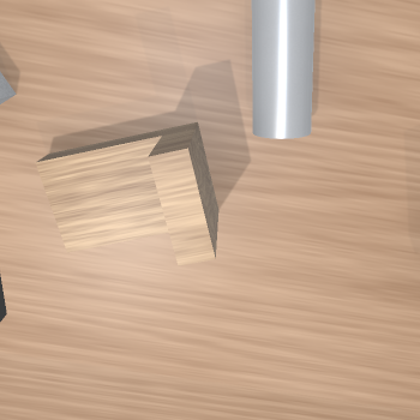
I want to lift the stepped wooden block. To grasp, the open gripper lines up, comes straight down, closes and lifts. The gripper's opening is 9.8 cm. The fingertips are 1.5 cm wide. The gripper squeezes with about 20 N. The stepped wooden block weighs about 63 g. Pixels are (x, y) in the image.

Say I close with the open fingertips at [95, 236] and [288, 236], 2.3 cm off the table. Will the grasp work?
Yes.
